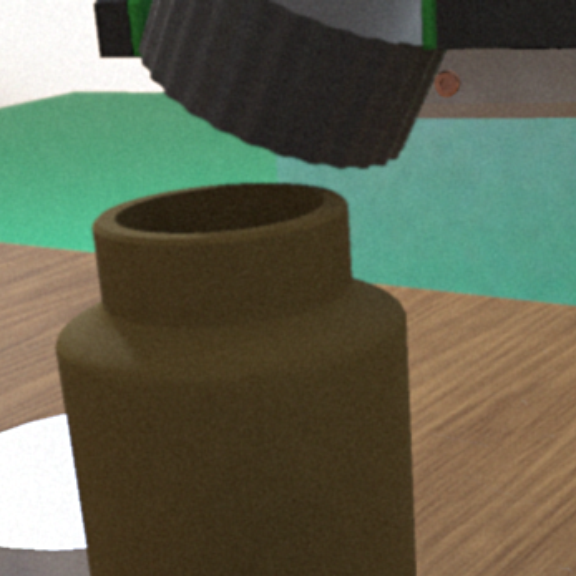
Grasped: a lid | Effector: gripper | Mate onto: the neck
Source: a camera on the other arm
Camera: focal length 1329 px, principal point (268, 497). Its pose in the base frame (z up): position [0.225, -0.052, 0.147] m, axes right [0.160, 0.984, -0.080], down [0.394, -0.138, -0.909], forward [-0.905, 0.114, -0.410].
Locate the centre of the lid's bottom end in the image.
(274, 94)
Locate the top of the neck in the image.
(219, 208)
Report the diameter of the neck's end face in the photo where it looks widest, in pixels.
247 px
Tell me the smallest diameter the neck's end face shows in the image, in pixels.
51 px
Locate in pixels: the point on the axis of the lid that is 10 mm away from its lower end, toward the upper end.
(301, 19)
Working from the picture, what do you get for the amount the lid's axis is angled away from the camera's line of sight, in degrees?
69°
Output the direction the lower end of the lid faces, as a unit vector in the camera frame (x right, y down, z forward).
[-0.33, 0.73, 0.59]
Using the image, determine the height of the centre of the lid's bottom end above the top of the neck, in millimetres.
10.4 mm
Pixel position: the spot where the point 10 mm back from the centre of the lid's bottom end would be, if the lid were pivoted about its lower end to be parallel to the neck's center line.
(267, 10)
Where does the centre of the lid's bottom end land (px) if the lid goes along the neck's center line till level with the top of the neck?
(280, 178)
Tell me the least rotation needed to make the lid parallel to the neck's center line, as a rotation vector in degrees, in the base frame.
[22, -18, 0]
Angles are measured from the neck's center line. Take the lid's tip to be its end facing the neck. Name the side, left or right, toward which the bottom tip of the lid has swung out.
left
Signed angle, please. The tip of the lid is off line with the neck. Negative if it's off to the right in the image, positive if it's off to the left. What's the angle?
23°
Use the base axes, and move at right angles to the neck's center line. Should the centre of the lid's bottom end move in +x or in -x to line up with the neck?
+x
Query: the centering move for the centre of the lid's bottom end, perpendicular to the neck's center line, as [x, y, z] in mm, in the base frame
[14.1, -9.7, 0.0]
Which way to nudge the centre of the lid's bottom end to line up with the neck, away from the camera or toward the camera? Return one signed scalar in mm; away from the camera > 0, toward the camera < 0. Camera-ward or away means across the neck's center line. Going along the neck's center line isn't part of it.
-15.2
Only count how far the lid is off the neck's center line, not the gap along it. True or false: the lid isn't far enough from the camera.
False
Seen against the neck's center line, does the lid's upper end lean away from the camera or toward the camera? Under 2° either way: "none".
toward
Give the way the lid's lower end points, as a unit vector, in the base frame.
[-0.30, -0.36, -0.88]
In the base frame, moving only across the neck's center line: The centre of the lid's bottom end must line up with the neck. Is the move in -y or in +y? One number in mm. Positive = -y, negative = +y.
+9.7
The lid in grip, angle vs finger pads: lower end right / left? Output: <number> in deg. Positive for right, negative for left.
-28
